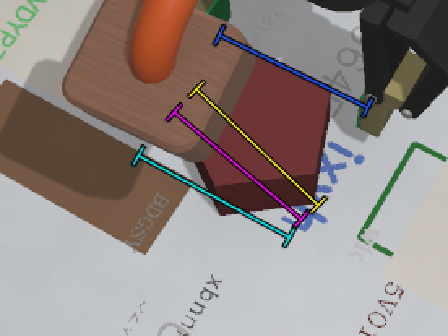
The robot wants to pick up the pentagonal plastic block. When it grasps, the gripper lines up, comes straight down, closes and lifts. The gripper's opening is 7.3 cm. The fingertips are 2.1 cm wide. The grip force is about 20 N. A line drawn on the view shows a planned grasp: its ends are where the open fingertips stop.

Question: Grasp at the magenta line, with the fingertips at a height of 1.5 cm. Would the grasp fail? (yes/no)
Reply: no
